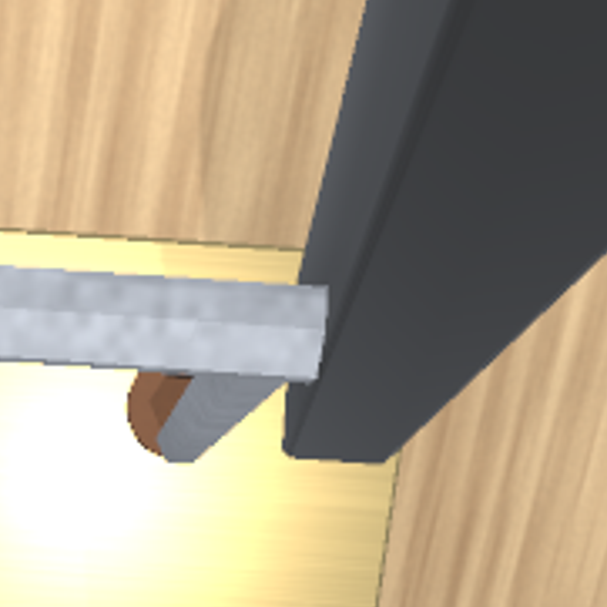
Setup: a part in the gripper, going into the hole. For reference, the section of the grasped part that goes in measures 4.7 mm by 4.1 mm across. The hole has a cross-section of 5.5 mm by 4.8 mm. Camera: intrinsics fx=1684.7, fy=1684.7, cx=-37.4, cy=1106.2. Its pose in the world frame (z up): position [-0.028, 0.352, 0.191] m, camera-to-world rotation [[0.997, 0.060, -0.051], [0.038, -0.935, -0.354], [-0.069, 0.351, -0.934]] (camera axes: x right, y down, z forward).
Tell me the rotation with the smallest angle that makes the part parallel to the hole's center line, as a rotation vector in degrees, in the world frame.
[3, 0, 0]

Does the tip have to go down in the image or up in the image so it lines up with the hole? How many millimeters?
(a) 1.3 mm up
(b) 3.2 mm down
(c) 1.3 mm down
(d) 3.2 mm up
d

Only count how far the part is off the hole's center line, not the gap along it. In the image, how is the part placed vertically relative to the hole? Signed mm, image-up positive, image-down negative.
-3.2 mm

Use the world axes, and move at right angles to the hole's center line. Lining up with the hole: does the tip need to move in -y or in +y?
+y

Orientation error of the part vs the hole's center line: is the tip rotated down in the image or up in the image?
Down

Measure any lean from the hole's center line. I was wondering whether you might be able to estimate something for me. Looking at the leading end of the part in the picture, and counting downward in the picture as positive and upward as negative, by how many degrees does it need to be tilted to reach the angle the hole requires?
-3°

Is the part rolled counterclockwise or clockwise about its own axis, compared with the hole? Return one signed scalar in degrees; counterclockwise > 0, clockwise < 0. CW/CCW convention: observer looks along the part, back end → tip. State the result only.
0

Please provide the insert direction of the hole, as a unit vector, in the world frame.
[0.00, 0.00, -1.00]
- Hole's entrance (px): (179, 403)
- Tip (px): (181, 440)
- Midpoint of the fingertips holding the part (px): (30, 361)
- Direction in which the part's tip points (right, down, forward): [0.07, -0.31, 0.95]

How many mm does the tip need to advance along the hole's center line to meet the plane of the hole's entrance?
Hard to tell from nearly end-on: about 0 to 13 mm. A look from the side would settle it.
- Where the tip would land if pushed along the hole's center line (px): (181, 440)
